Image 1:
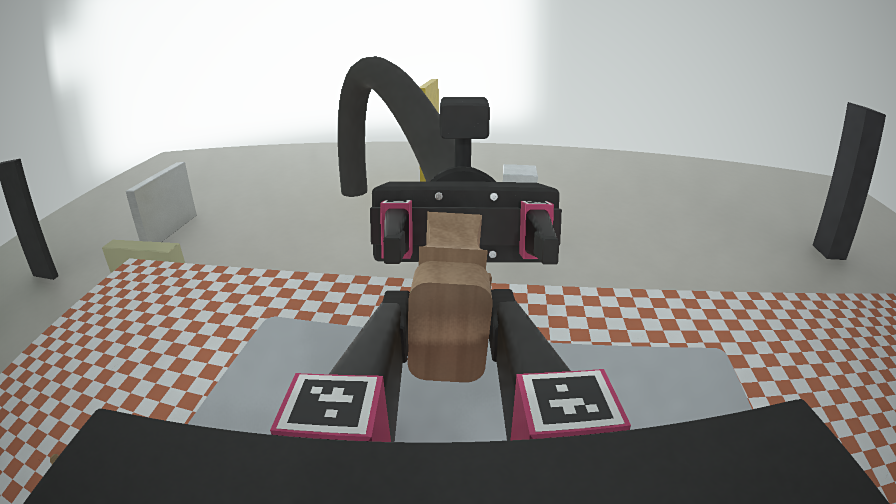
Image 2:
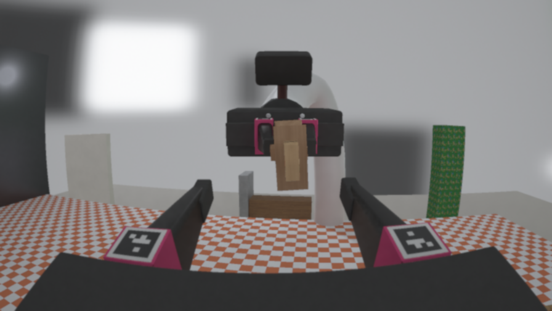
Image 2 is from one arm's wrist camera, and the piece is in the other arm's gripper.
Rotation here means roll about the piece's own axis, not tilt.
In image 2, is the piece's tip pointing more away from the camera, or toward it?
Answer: toward

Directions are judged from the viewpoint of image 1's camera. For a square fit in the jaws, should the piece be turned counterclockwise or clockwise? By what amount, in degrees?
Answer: 4 deg counterclockwise

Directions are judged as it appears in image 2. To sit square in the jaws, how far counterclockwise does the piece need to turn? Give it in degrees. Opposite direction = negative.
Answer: -4
